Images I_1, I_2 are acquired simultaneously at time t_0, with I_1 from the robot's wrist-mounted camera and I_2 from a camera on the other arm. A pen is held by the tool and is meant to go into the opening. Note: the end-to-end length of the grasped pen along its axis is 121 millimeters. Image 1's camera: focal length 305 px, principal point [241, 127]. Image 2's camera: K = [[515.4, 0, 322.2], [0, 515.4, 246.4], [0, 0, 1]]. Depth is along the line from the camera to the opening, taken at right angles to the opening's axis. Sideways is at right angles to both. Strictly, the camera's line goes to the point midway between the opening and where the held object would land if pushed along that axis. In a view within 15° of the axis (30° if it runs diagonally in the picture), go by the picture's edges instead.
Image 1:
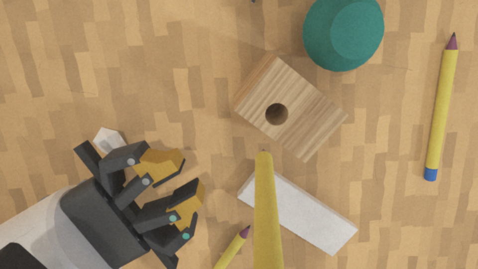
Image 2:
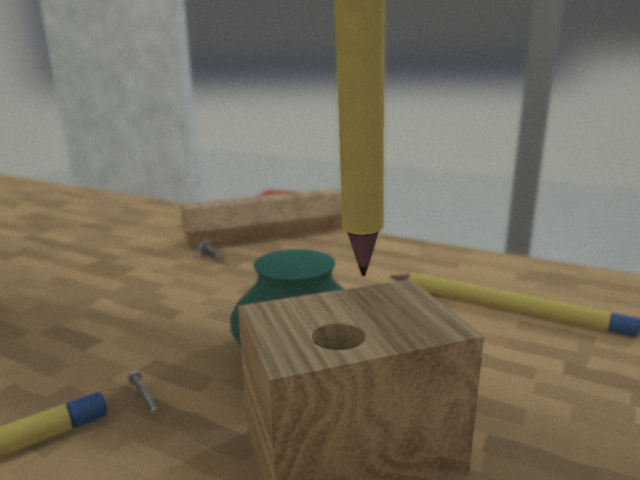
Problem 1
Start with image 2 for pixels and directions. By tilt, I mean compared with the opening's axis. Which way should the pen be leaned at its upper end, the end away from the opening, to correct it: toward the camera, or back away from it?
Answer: Back away from it

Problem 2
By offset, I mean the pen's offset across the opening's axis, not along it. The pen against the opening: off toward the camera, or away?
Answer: toward the camera

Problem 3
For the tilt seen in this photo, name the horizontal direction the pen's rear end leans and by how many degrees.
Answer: Left, 2°

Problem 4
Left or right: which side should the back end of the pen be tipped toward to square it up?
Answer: Right

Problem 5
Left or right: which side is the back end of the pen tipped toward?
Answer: Left

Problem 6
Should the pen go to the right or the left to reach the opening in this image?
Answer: The left

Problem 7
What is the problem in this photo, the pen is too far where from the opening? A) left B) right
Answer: B

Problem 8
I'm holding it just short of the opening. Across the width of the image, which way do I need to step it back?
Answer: To the left.
